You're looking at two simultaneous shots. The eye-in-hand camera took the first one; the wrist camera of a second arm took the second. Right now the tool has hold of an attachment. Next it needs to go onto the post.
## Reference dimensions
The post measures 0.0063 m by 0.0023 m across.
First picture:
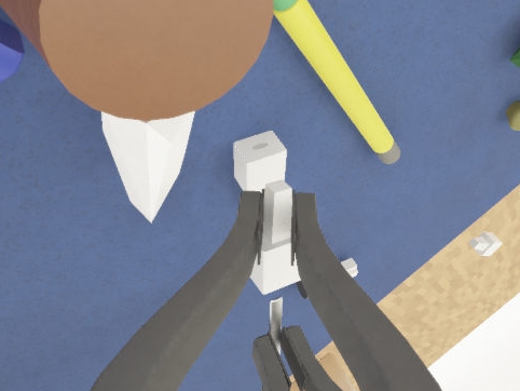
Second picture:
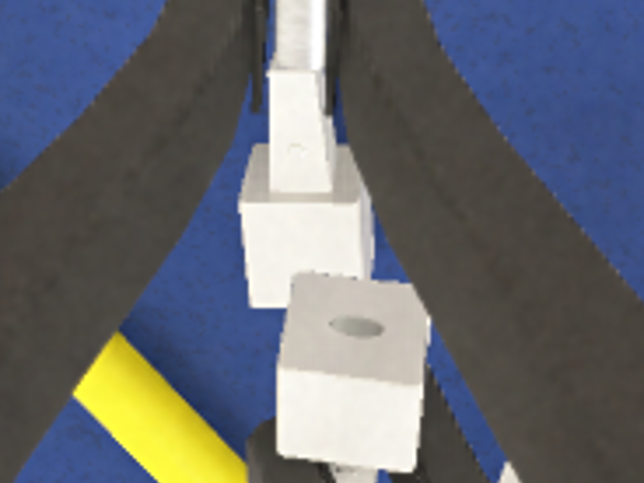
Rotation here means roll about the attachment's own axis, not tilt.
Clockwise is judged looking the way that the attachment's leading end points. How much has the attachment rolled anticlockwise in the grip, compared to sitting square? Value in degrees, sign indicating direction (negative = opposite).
31
